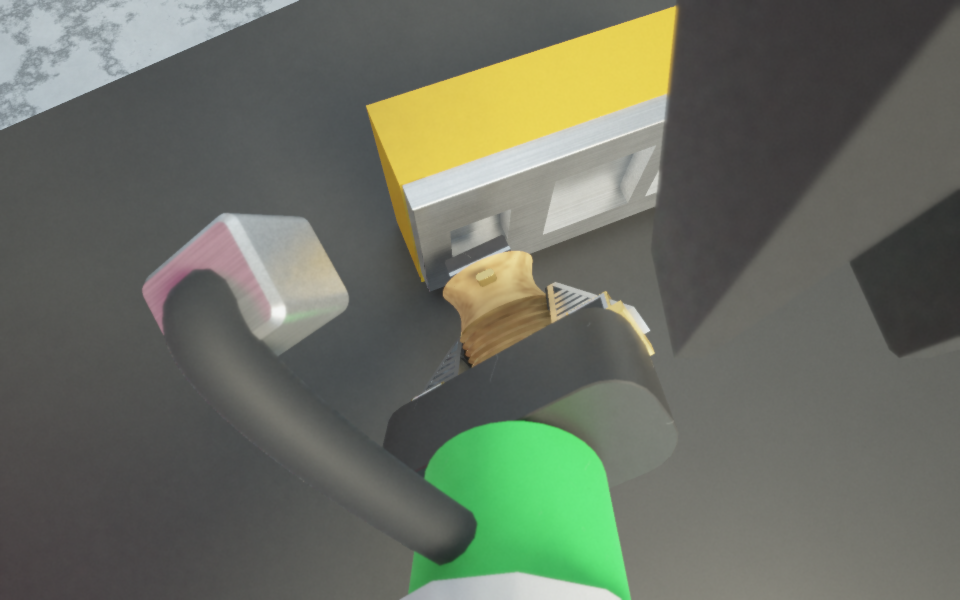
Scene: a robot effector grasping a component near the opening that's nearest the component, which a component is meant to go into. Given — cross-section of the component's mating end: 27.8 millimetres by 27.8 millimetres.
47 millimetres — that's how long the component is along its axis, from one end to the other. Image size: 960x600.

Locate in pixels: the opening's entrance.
[480, 235]

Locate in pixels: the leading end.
[479, 259]

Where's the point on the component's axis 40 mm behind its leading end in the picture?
[514, 337]

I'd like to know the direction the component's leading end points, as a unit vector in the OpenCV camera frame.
[-0.37, -0.86, 0.36]

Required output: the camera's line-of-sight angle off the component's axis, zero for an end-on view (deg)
64.8 degrees

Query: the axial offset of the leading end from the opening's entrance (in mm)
10.8 mm

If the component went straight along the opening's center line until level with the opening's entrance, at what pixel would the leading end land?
[470, 239]

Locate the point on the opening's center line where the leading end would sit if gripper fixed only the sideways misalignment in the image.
[489, 255]

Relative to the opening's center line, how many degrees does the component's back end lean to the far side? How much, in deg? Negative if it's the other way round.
-2.4

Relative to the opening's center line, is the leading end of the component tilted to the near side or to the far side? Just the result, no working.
Far side

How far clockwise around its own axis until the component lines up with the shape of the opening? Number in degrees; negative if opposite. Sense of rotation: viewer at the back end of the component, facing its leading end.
+11.8

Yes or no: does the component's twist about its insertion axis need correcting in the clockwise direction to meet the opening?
Yes

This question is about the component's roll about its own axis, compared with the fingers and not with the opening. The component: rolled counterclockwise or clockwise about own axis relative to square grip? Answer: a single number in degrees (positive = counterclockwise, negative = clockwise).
-17.6

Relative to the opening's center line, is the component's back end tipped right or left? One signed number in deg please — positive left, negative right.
+0.5
